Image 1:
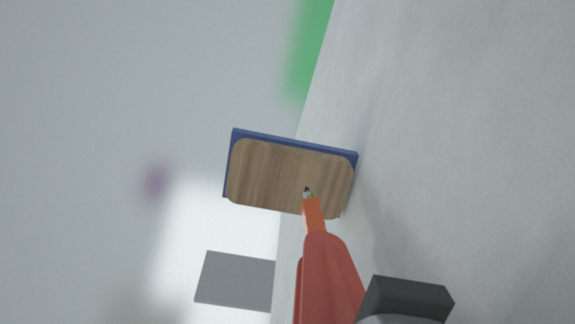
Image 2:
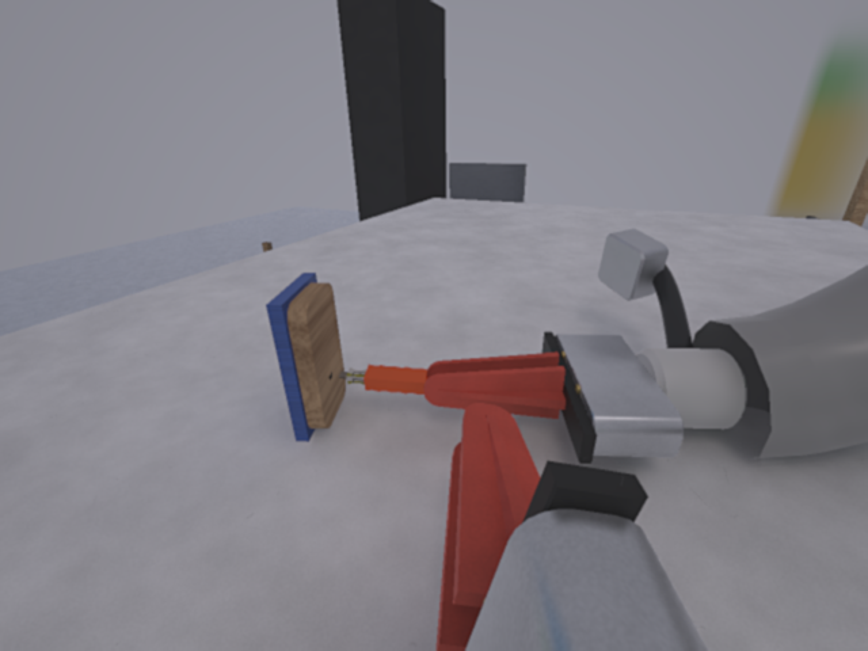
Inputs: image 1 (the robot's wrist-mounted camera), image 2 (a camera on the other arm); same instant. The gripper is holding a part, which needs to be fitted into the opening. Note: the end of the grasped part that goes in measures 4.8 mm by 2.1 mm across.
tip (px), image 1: (307, 192)
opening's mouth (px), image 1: (306, 190)
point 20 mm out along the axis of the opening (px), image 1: (308, 207)
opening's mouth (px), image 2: (330, 376)
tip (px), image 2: (340, 375)
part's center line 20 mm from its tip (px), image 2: (374, 377)
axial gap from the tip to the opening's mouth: 5 mm
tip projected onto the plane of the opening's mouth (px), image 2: (331, 375)
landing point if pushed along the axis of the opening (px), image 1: (307, 188)
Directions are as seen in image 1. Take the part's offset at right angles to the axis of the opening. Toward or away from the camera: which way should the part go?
Away from the camera
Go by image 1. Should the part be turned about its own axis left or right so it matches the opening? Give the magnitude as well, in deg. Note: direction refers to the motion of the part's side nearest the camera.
Hard to tell from this view: probably between 6.0° left and 29.0° right. I'd look again from closer, or from another side.
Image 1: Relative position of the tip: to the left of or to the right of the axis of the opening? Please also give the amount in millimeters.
1 mm right
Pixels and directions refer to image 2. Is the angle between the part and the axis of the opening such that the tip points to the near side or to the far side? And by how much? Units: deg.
0.9° to the far side
